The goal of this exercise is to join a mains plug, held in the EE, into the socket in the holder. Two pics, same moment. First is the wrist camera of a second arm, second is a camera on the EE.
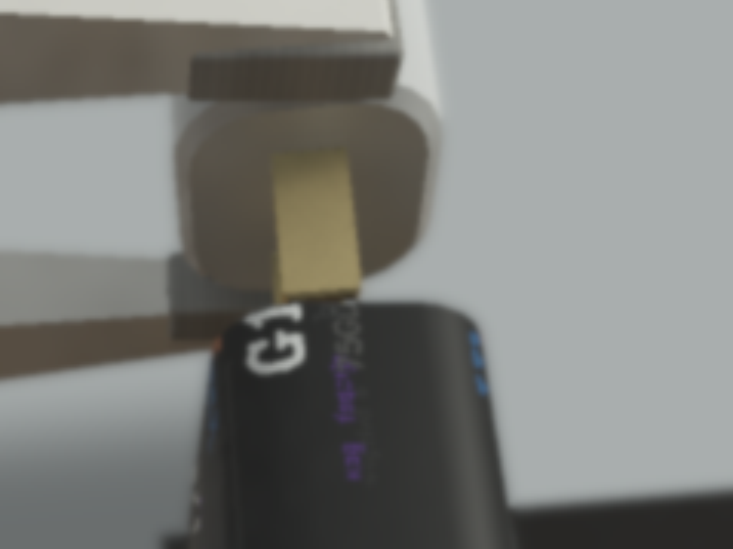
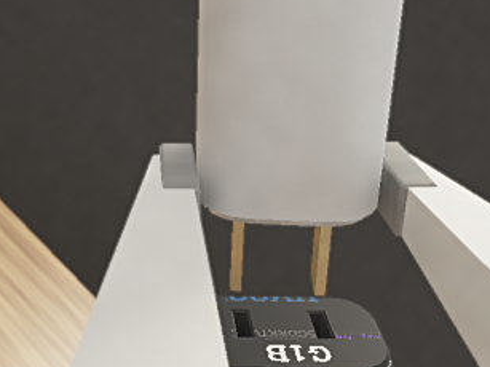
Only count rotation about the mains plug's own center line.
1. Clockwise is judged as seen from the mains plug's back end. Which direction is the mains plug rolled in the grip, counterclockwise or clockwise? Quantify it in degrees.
Clockwise, 6.5 degrees
